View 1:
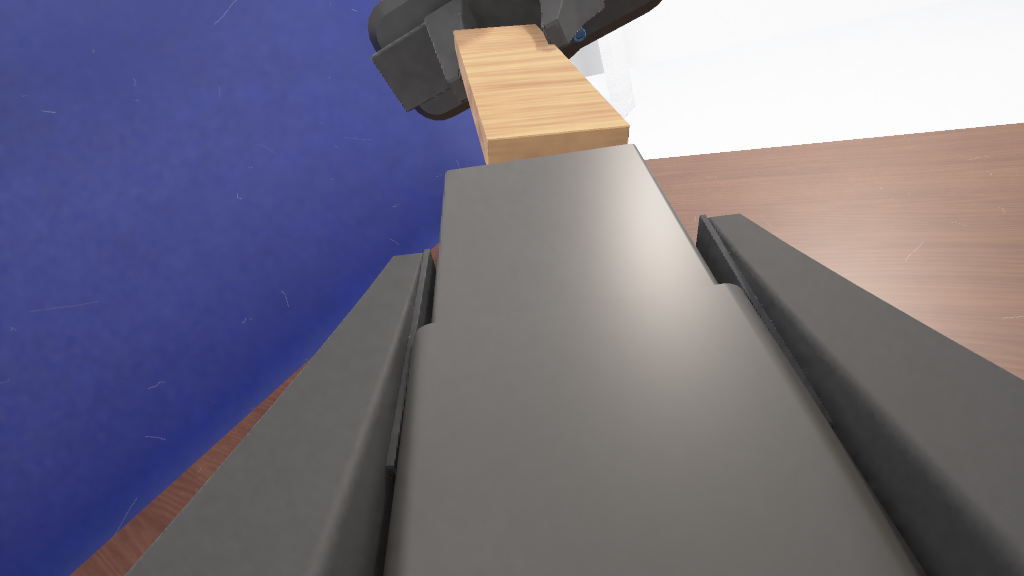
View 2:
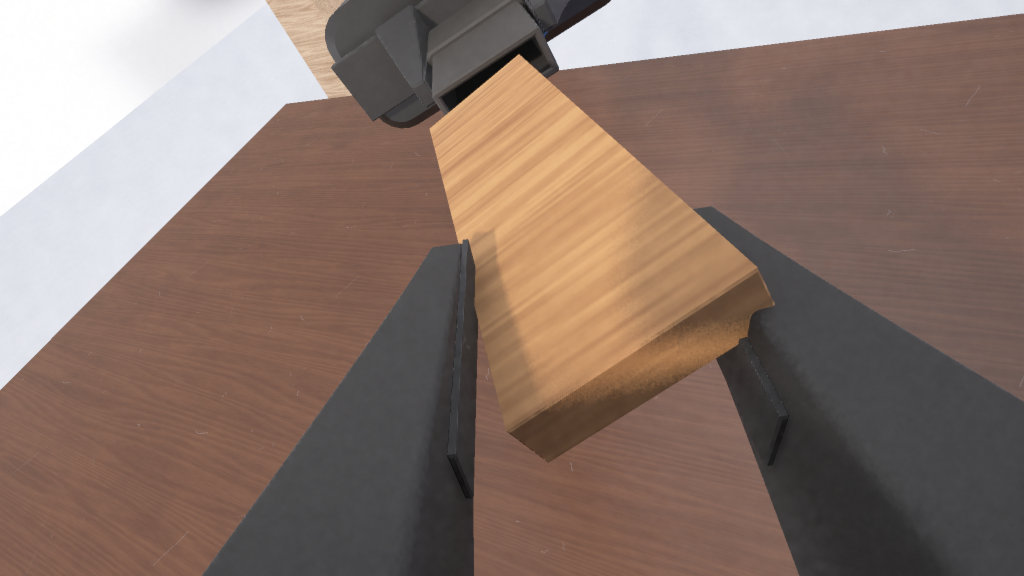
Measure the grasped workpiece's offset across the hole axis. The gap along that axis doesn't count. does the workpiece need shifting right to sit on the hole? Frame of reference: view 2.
yes
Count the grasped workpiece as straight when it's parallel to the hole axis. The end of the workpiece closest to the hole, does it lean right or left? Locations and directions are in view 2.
It leans left.
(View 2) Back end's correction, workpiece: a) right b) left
b
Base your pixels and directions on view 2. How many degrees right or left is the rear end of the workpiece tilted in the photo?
5.6° right.
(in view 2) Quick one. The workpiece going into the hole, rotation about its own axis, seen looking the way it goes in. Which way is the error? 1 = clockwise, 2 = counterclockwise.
2
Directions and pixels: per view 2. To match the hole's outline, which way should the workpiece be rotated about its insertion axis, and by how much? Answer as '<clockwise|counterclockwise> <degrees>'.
clockwise 5.2
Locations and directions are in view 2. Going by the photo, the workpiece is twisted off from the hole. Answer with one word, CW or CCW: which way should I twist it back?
CW
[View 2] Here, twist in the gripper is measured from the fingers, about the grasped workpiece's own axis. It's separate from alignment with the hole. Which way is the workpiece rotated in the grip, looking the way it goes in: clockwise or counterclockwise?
counterclockwise
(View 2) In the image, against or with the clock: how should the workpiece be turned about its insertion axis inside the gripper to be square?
with the clock
